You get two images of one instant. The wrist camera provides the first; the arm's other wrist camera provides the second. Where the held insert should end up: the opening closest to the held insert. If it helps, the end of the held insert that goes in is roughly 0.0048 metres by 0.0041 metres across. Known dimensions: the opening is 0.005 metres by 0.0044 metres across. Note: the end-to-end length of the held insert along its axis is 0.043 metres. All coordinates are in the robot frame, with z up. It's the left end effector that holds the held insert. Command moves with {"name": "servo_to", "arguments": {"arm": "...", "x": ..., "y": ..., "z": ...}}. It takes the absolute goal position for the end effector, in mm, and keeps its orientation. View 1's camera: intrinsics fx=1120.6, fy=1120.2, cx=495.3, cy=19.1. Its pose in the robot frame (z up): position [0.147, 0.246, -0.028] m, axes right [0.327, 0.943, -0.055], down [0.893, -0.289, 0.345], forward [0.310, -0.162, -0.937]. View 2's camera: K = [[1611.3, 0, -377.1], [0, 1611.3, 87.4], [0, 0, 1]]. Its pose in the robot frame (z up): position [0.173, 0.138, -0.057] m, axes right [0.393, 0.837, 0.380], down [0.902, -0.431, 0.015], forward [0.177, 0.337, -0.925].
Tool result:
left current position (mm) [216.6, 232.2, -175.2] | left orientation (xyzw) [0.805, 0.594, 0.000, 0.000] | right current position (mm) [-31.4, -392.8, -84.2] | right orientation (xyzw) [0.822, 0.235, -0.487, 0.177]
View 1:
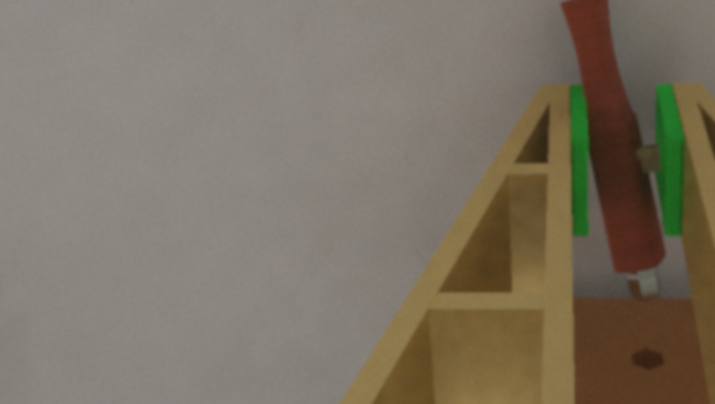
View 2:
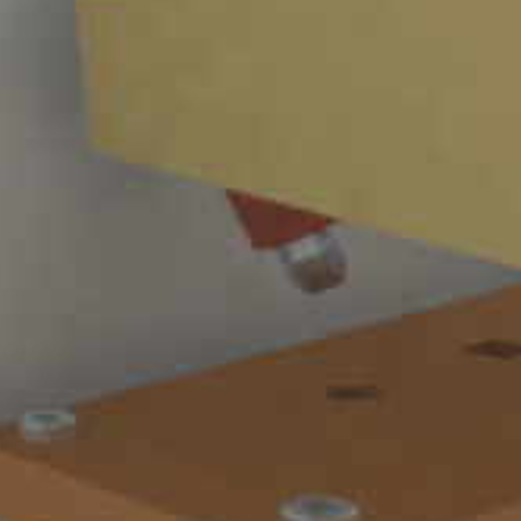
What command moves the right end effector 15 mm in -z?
{"name": "servo_to", "arguments": {"arm": "right", "x": -31.4, "y": -392.8, "z": -99.2}}
